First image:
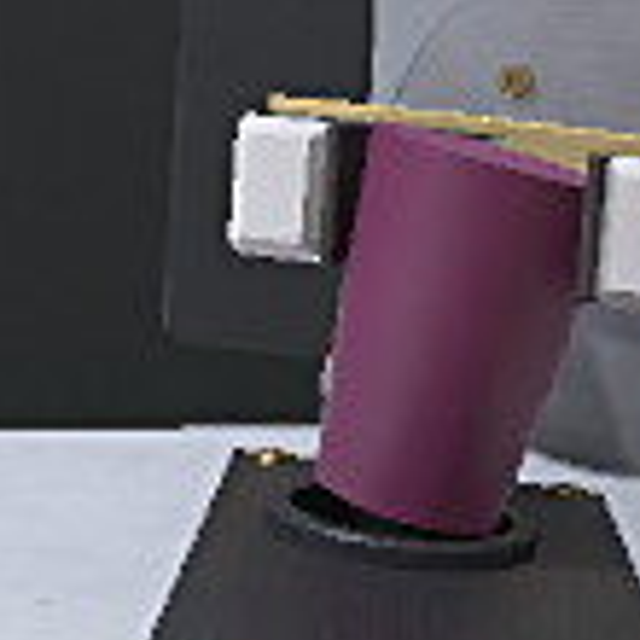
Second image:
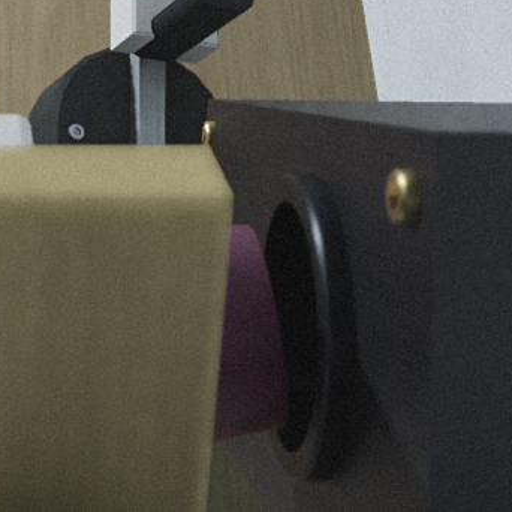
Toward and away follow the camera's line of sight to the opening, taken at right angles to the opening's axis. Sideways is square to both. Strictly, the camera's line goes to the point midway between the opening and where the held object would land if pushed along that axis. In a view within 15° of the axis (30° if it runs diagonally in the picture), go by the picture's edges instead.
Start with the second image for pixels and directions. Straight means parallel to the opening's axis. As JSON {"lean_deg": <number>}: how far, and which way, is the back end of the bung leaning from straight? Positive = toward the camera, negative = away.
{"lean_deg": -4}
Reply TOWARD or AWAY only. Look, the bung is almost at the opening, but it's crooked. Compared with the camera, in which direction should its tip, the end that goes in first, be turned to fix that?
AWAY
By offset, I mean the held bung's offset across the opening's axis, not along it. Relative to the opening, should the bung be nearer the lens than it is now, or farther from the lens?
Nearer
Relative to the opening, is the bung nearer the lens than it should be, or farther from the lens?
Farther
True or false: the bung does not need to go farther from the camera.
True
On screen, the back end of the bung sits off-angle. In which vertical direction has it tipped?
Down
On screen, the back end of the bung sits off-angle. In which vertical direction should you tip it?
Up
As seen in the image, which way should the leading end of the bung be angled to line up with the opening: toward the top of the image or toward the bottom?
bottom
